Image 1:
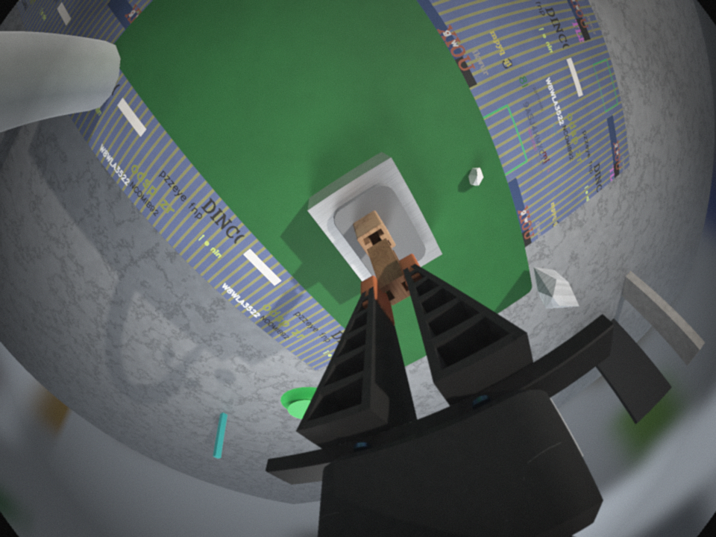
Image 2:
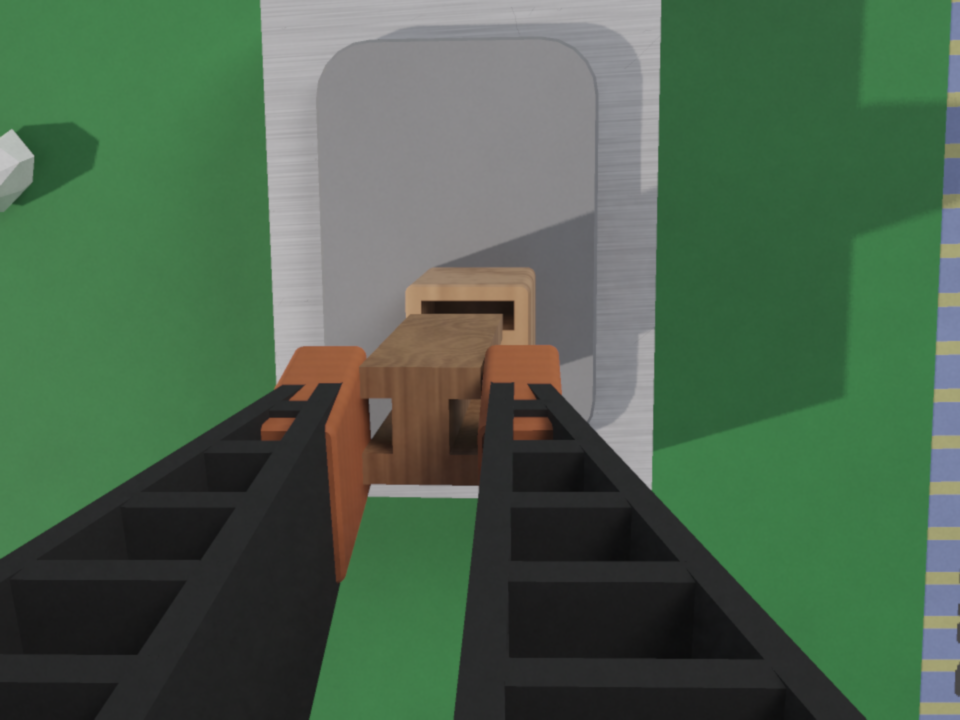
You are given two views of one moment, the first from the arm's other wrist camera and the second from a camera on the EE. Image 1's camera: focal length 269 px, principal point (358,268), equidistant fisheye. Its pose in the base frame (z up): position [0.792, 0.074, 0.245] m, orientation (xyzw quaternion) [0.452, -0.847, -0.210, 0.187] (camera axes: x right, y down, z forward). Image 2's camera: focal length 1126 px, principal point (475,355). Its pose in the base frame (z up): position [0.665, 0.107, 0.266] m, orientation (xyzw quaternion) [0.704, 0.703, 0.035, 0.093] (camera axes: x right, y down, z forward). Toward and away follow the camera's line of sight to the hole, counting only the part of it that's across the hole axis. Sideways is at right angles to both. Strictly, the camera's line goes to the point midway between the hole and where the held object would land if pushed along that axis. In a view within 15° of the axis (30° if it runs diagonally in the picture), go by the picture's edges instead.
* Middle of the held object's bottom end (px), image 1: (381,251)
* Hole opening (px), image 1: (376,242)
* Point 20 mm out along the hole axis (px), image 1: (382,255)
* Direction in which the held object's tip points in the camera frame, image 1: [-0.13, -0.52, 0.84]
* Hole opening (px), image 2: (467,346)
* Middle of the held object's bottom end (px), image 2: (456,359)
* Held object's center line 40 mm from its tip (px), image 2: (425,417)
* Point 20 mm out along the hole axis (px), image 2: (456,368)
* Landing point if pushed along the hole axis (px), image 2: (464,344)
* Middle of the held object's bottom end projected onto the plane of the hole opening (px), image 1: (377,242)

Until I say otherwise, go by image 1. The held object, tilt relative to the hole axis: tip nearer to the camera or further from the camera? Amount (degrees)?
0 deg

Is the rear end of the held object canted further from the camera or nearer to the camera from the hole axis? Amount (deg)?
0 deg

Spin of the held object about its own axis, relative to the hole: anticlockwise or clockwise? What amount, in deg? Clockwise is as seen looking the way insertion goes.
0 deg

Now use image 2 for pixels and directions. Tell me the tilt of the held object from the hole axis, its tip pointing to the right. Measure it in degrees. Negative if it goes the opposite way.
0
